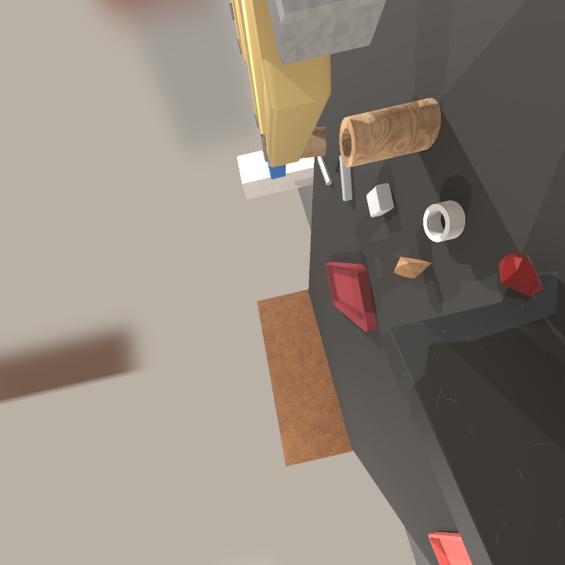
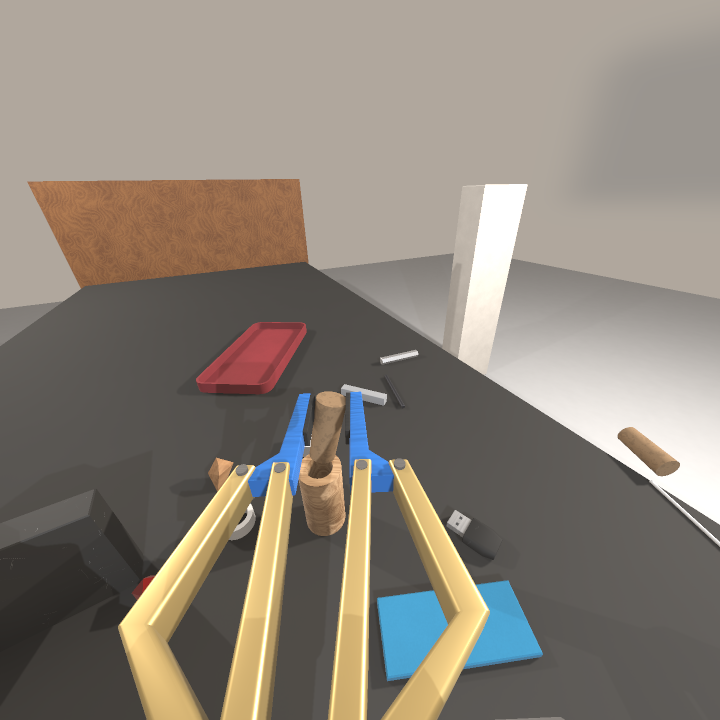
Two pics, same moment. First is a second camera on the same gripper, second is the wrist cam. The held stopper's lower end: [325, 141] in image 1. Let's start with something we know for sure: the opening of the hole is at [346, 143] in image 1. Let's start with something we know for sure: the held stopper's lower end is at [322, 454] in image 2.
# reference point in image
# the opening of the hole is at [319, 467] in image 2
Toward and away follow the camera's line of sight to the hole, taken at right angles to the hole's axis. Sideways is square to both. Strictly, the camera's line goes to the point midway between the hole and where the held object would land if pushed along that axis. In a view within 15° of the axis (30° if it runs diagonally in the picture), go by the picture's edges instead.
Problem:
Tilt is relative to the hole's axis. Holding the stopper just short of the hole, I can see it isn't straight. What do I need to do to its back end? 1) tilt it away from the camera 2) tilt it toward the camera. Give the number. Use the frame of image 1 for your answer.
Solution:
2
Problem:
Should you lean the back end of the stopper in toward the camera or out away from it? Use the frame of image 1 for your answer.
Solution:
toward
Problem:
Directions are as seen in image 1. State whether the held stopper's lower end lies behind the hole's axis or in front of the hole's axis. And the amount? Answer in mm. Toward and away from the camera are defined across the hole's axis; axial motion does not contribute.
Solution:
0 mm
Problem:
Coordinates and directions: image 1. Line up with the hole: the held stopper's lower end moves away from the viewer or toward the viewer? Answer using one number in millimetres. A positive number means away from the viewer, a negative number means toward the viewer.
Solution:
0
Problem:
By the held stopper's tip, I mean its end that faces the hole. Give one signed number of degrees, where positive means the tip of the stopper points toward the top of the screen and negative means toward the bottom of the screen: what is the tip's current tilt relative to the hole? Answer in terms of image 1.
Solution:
-7
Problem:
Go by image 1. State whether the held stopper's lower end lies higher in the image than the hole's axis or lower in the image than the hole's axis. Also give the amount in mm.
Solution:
Higher, 4 mm
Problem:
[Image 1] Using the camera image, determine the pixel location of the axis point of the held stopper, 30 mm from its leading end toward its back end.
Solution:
[276, 146]
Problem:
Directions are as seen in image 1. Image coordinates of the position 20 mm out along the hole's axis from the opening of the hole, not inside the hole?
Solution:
[315, 150]
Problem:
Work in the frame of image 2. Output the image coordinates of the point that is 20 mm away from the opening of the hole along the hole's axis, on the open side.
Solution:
[316, 443]
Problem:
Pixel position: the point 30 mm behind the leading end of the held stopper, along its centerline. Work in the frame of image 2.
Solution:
[329, 410]
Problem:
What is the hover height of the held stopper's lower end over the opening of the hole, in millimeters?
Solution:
13 mm
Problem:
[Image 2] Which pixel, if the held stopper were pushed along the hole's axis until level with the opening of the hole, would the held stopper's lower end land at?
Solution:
[324, 469]
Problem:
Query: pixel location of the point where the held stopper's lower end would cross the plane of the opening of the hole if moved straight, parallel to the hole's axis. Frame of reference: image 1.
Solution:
[346, 136]
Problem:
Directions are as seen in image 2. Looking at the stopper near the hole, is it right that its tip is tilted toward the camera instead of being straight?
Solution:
Yes
